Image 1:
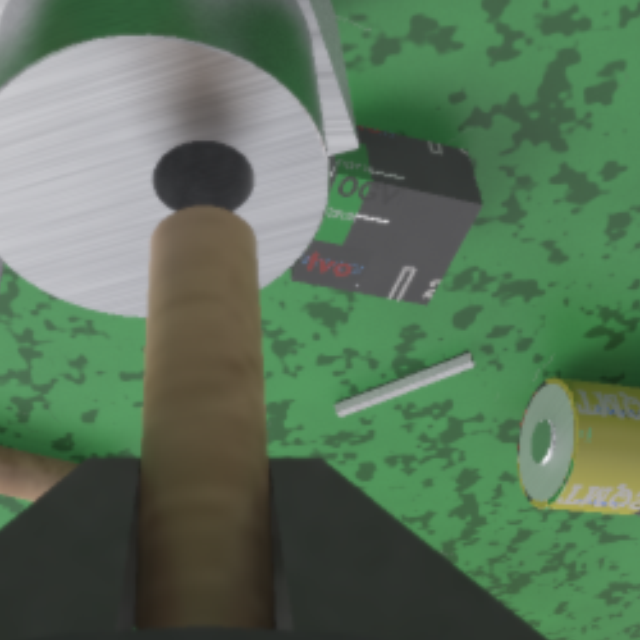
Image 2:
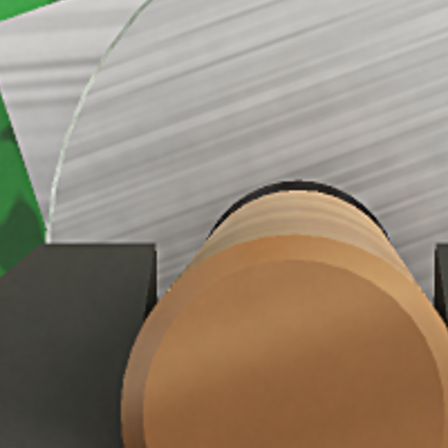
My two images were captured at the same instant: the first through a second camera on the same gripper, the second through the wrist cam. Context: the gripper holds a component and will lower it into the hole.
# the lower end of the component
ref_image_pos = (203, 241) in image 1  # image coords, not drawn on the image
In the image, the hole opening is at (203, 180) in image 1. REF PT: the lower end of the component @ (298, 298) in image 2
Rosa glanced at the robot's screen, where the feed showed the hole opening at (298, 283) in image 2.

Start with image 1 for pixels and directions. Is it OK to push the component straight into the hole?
Yes. It's lined up and straight, so slide it straight in.
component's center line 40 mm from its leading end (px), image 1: (204, 529)
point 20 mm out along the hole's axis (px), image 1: (203, 293)
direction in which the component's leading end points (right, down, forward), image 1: [0.00, -0.69, 0.72]
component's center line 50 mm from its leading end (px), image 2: (294, 394)
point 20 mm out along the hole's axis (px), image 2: (298, 307)
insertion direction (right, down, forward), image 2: [0.00, 0.13, 0.99]
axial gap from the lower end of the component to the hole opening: 11 mm
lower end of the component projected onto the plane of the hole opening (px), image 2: (298, 284)
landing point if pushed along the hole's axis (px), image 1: (203, 179)
